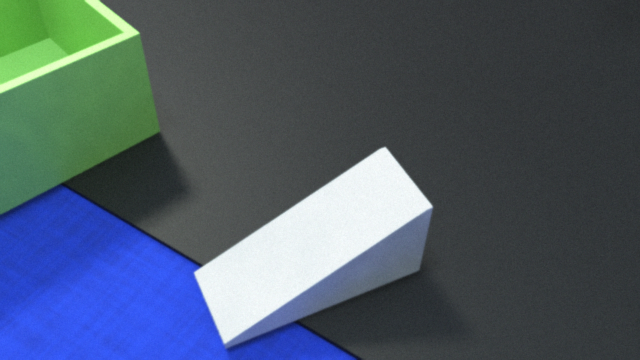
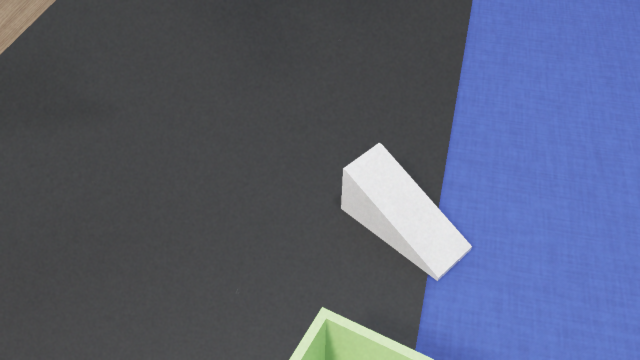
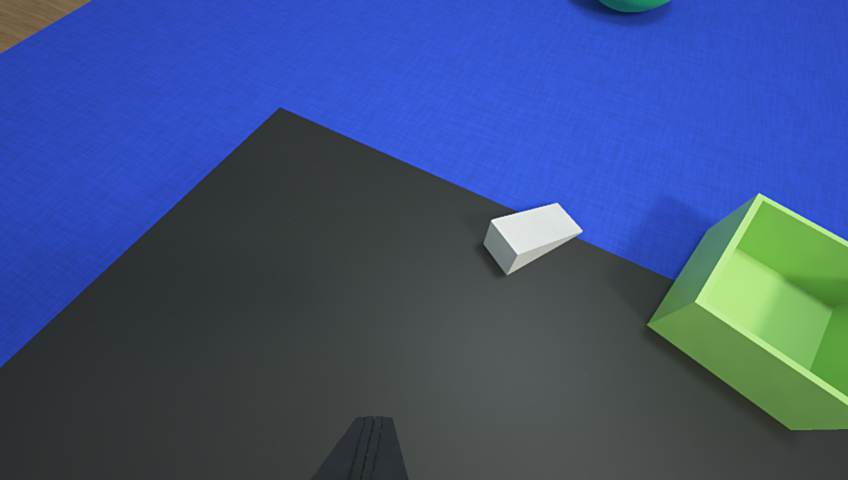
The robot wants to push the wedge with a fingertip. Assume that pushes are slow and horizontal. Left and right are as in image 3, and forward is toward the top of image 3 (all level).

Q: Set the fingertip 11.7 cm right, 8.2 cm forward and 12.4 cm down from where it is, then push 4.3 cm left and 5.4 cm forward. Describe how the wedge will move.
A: It slides, and turns clockwise by about 45° (seen from above).
